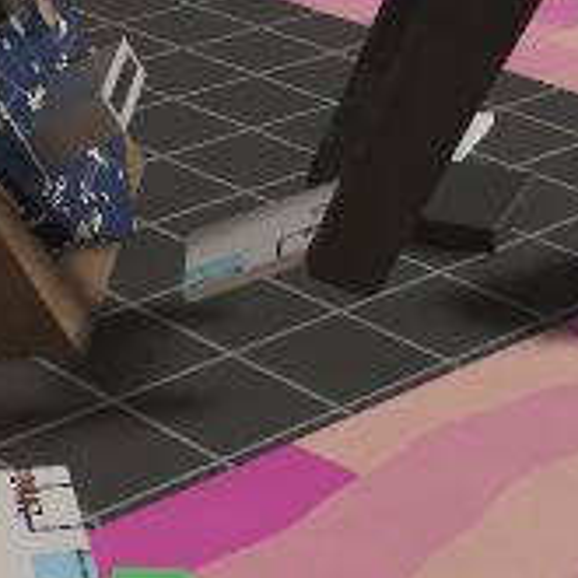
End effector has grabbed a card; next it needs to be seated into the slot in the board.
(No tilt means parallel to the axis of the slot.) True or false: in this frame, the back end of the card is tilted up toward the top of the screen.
False
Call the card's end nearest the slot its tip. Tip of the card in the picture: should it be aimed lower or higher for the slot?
lower
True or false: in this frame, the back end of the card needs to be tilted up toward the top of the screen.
True
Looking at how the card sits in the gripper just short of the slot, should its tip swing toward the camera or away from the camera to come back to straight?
Its tip should swing 5.4° away from the camera.
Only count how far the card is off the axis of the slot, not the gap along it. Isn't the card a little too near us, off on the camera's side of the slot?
Yes
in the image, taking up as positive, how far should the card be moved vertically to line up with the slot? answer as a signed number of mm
+30 mm
